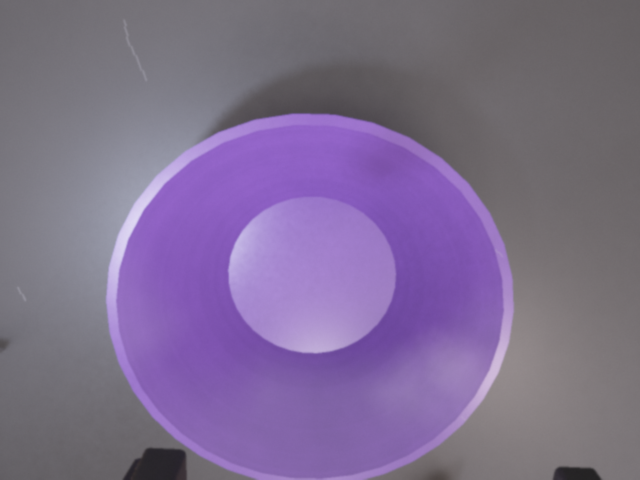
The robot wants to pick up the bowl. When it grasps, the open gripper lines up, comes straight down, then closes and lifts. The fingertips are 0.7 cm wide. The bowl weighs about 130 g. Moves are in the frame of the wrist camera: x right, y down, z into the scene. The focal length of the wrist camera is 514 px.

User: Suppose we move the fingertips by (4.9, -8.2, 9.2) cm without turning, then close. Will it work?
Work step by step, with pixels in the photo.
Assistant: Open fingertips: (386, 129) and (569, 139)
Their height above the table: 2.7 cm
Way in: a finger hits the bowl at (392, 132).
Answer: No.
